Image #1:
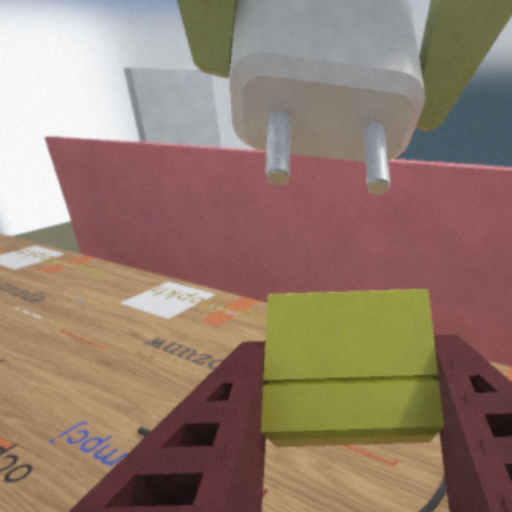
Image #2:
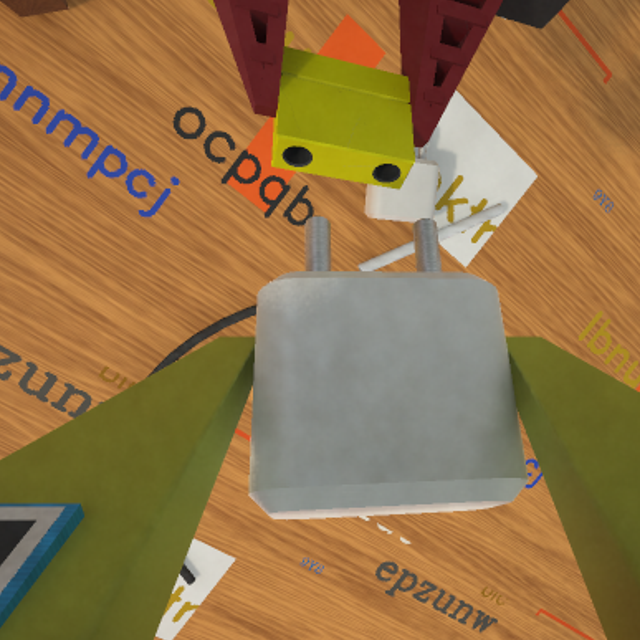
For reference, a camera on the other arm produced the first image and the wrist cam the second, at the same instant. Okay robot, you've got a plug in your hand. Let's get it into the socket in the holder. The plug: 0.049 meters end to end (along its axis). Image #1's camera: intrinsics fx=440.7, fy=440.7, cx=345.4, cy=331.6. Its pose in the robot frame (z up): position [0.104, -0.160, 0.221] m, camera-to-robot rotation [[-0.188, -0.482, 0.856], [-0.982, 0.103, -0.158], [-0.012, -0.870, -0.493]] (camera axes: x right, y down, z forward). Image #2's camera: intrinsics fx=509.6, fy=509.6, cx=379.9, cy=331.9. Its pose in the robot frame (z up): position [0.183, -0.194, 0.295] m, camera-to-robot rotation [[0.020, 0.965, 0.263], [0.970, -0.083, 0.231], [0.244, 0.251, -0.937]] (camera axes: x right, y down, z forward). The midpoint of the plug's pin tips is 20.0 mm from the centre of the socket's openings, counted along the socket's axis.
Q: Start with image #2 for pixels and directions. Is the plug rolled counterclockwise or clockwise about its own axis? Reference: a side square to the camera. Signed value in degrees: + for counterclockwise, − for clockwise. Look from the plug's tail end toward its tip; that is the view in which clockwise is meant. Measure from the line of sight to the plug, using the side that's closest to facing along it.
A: -7

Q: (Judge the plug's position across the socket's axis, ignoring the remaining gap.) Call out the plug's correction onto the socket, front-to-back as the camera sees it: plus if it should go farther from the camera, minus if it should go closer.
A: +8 mm

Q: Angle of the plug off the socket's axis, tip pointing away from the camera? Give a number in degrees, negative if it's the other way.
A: 0

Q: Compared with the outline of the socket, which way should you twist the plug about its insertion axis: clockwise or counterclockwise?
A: Twist it clockwise.

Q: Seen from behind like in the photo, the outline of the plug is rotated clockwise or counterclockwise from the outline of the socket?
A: counterclockwise

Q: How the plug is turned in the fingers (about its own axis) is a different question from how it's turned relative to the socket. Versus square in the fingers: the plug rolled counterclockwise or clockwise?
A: clockwise

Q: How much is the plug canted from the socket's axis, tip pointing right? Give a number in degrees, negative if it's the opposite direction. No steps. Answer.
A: -1

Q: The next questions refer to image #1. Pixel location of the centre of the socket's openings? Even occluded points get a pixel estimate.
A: [348, 302]

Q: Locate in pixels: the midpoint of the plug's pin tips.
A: [329, 184]

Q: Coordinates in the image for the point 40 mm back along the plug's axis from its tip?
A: [324, 41]

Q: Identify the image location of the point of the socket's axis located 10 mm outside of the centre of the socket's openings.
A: [346, 257]

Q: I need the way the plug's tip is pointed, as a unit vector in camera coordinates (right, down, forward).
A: [0.04, 0.92, -0.39]

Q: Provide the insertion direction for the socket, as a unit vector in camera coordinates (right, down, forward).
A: [0.03, 0.92, -0.40]

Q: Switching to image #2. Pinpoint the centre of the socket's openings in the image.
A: [343, 165]

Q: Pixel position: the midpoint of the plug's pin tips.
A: [371, 222]

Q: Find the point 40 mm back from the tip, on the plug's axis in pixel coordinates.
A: [384, 449]

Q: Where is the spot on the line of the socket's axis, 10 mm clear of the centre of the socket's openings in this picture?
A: [343, 205]

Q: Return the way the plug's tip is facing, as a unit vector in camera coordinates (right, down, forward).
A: [-0.05, -0.92, 0.39]

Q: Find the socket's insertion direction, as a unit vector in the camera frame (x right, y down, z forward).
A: [-0.04, -0.92, 0.39]

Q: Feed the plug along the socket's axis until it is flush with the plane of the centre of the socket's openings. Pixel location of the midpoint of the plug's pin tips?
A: [368, 135]

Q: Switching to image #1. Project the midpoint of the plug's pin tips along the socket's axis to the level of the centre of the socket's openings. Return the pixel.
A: [330, 277]
